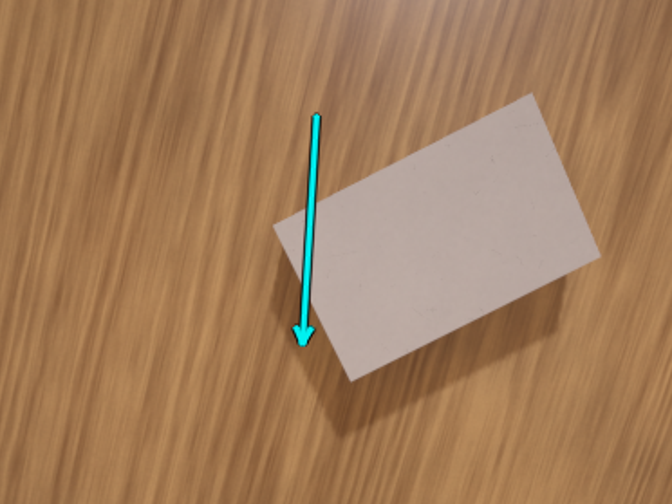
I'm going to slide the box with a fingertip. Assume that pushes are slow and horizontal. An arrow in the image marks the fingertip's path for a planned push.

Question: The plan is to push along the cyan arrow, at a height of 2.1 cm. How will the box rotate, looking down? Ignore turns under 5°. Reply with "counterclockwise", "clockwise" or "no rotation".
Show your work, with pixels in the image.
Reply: The push goes from [316, 116] to [302, 342].
In the image, it goes mostly down.
The center of mass is at [432, 247]. Projected to the push's height, it's at [436, 243].
The push's line passes left of the center of mass.
Pushing down, left of the center of mass, turns it counterclockwise.
Answer: counterclockwise
